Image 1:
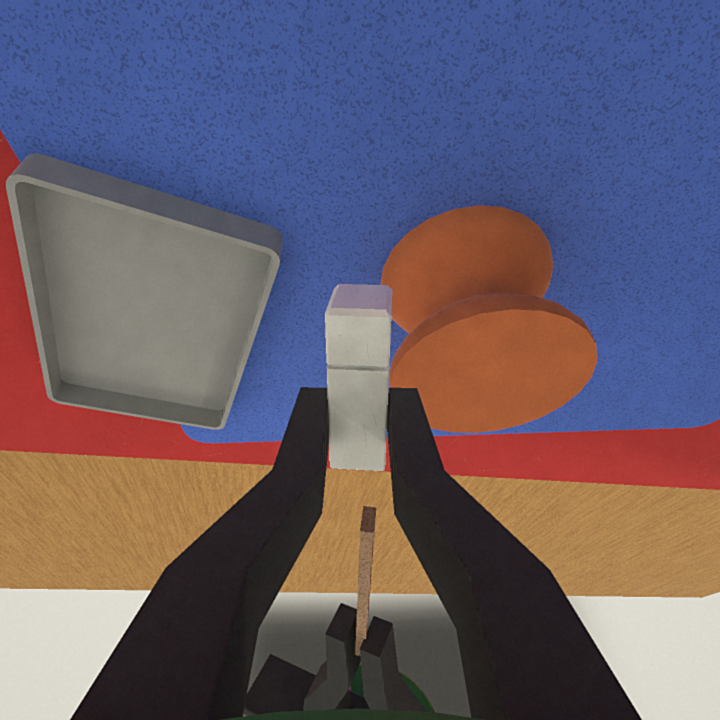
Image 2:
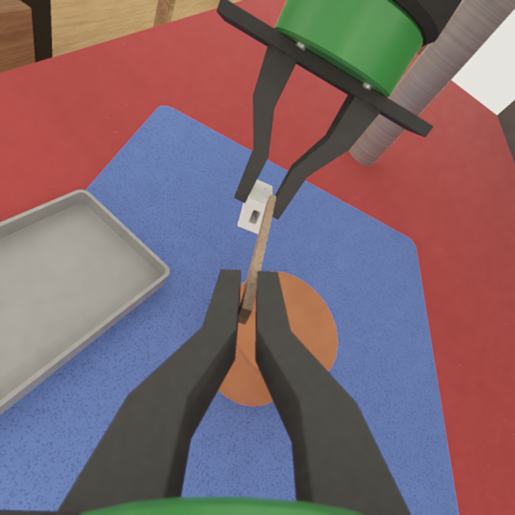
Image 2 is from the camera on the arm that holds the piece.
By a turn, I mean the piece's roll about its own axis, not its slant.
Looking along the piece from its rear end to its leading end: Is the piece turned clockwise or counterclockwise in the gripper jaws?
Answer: Clockwise
